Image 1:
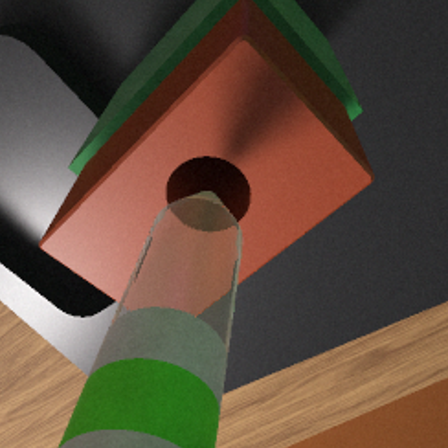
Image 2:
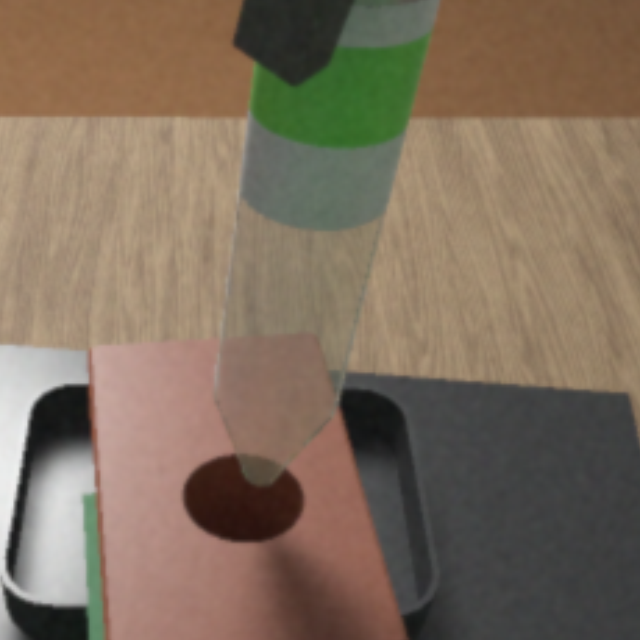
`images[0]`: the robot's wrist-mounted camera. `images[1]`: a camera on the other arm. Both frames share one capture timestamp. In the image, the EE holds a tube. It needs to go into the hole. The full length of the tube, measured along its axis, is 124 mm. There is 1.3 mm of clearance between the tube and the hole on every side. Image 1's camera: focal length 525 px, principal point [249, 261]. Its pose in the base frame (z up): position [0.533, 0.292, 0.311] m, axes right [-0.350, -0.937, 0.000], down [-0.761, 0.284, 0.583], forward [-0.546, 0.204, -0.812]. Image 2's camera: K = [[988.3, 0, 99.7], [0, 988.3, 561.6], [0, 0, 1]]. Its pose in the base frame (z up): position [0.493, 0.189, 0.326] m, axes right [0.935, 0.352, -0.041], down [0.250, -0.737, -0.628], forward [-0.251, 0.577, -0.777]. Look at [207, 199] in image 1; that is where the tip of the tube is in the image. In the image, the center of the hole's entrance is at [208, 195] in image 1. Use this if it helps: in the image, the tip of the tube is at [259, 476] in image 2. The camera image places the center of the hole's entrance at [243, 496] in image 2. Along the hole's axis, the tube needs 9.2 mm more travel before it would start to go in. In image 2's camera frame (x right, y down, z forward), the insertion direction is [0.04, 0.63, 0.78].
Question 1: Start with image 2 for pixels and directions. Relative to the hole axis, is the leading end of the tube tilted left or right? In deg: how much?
3° left
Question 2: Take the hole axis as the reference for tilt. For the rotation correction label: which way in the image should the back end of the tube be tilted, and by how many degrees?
Left, 3°
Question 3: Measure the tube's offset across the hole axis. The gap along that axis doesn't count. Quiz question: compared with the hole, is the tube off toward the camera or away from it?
Toward it
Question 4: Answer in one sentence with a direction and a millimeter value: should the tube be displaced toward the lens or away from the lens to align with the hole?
It should be displaced 2.4 mm away from the lens.
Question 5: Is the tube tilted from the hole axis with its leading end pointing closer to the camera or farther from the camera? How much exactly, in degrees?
3° closer
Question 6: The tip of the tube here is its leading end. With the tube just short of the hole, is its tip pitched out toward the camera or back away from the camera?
Out toward the camera
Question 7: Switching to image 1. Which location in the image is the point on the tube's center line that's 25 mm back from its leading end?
[194, 247]
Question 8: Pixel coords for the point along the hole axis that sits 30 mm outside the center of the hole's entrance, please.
[201, 252]
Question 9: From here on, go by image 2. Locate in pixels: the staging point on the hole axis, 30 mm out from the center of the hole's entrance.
[254, 388]
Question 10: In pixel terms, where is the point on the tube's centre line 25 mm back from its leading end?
[278, 378]
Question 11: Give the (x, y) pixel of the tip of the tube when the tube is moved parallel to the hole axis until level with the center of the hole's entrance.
[256, 506]
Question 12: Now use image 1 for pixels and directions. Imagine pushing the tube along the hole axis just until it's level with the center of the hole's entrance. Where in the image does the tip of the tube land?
[209, 184]
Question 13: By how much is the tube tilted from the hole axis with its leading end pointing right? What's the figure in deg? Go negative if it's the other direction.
+4
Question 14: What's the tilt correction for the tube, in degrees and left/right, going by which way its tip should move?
4° left
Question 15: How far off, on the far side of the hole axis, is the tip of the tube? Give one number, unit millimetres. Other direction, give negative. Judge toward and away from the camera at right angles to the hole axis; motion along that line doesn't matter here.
-3.8
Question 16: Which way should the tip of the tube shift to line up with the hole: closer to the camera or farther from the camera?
Farther
